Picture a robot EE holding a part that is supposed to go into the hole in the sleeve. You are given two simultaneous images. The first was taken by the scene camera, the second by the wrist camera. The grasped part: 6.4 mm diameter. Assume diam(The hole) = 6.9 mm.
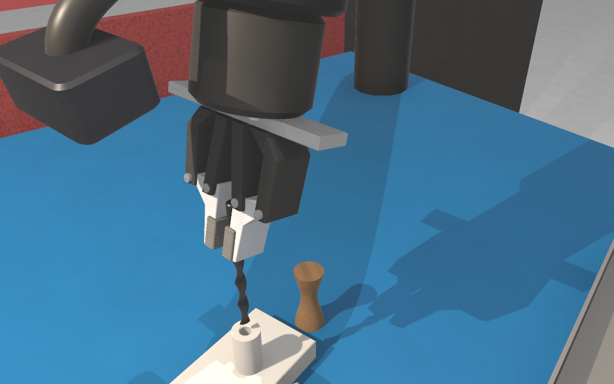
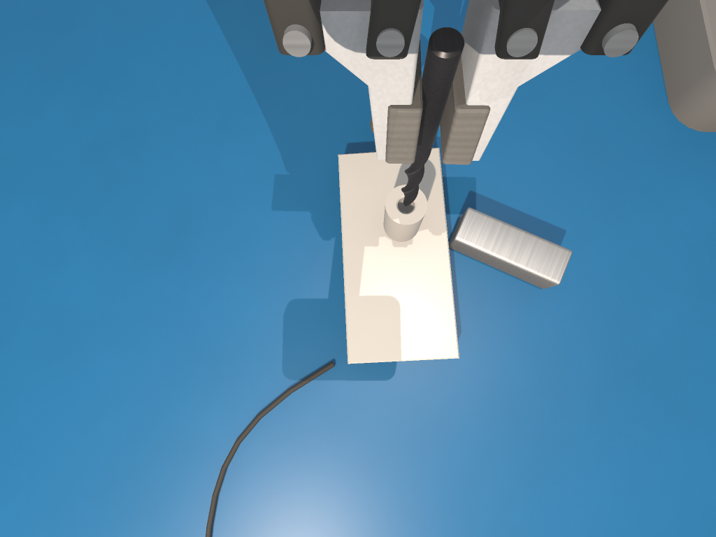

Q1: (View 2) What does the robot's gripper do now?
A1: It's lined up and straight, so slide it straight in.

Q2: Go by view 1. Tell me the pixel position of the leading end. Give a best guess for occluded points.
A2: [244, 322]

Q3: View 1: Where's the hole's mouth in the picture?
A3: [245, 330]

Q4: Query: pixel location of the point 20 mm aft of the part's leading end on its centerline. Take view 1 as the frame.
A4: [242, 296]

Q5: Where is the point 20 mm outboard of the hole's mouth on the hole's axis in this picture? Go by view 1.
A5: [242, 304]

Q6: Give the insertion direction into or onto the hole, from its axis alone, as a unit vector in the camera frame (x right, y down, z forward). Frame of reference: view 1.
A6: [0.02, 0.85, 0.53]

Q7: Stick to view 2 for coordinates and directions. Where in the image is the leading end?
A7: [407, 198]

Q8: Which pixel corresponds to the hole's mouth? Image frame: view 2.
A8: [406, 204]

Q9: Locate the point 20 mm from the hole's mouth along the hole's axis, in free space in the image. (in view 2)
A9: [411, 185]

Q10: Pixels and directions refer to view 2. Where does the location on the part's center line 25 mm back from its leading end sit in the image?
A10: [414, 172]

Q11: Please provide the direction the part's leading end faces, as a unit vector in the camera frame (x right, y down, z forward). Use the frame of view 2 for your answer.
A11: [0.04, 0.17, 0.98]

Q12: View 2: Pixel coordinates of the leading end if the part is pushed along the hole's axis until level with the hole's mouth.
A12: [406, 204]

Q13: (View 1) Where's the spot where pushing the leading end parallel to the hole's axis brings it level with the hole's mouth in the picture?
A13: [245, 330]
